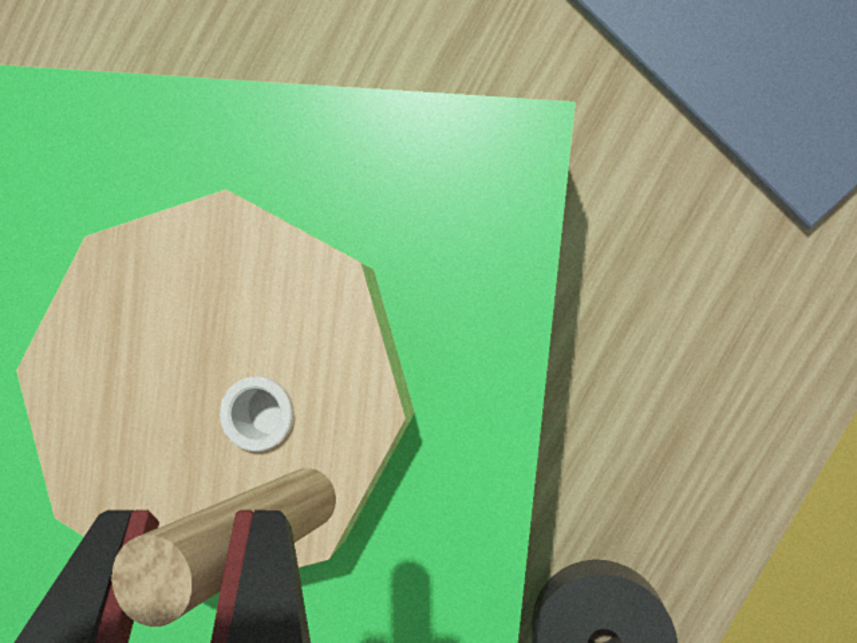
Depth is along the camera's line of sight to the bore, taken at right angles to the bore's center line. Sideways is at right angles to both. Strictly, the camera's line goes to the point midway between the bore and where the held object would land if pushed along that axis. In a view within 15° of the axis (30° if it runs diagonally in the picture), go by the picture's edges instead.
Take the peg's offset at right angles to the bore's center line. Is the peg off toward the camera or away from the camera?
toward the camera
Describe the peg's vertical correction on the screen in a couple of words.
Move it up
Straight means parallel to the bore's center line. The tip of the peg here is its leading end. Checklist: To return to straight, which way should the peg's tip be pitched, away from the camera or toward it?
The tip should be pitched 6.5° away from the camera.
